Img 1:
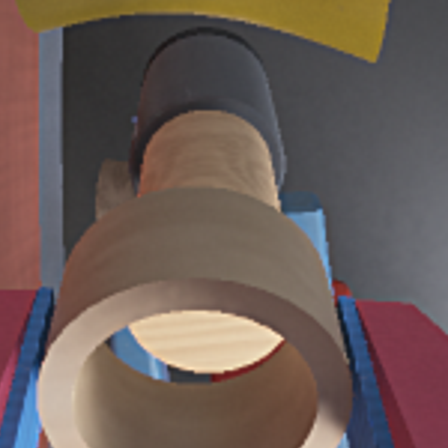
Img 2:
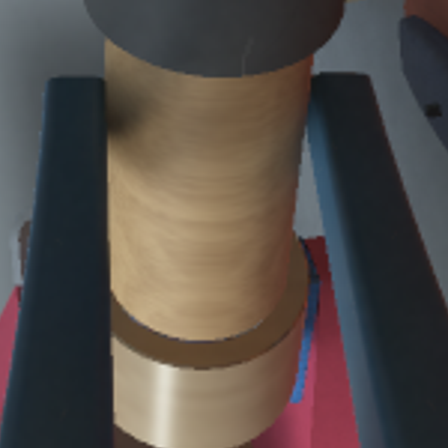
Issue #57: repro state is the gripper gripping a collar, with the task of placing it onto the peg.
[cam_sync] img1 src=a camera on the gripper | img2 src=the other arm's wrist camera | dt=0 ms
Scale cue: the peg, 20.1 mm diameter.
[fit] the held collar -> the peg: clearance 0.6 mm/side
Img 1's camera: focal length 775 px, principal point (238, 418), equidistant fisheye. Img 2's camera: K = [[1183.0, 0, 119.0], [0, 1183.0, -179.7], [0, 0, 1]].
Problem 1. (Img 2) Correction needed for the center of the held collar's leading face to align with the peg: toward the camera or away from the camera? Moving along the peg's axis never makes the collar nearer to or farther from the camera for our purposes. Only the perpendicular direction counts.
toward
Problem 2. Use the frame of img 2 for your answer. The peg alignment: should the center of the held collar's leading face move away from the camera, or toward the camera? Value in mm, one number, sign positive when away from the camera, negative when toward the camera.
-7
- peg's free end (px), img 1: (210, 306)
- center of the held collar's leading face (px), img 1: (194, 305)
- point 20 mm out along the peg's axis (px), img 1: (213, 427)
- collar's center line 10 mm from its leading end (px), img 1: (194, 369)
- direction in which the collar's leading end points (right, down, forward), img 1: [-0.04, -0.69, 0.72]
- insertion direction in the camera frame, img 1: [-0.04, -0.69, 0.72]
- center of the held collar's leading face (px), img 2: (194, 264)
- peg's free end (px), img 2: (195, 259)
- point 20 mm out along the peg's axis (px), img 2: (188, 374)
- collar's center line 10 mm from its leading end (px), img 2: (191, 319)
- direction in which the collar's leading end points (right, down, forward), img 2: [0.01, -0.86, -0.51]
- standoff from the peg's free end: 9 mm
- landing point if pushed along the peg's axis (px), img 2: (197, 209)
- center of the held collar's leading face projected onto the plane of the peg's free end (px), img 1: (195, 256)
